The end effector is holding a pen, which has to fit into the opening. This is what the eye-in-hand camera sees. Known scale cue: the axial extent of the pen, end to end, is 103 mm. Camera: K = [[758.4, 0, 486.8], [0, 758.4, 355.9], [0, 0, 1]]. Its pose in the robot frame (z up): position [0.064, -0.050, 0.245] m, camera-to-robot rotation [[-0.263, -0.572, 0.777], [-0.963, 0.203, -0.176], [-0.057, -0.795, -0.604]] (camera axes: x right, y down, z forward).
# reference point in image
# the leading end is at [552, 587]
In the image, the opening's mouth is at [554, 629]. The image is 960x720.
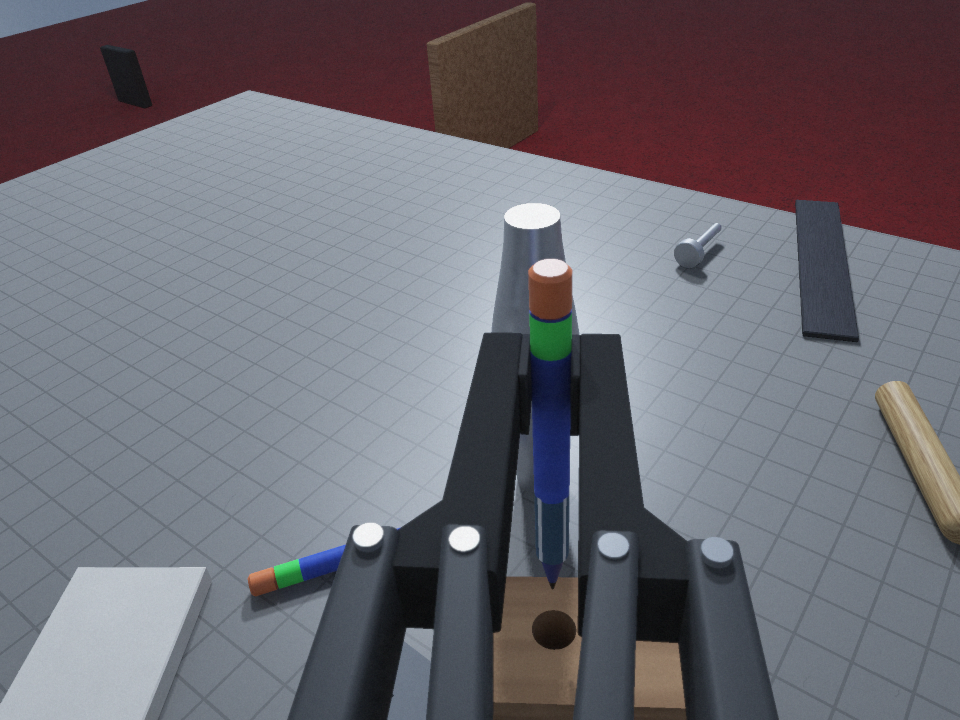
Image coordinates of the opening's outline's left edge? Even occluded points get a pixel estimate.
[531, 629]
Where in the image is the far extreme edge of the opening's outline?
[553, 610]
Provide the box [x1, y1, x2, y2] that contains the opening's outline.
[531, 610, 576, 649]
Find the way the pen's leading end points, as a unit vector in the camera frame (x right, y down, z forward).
[0.06, 0.80, 0.60]
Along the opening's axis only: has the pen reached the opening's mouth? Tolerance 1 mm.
no
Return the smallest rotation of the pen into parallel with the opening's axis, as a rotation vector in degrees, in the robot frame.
[0, 0, 0]
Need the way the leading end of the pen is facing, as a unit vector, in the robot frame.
[0.00, 0.00, -1.00]
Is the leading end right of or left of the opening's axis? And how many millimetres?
0 mm
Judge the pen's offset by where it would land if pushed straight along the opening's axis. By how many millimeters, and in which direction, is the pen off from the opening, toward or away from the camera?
1 mm away from the camera
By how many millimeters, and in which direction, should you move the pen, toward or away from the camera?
1 mm toward the camera
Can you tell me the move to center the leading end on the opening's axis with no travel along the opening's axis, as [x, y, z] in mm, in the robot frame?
[-0.7, -0.1, 0.0]
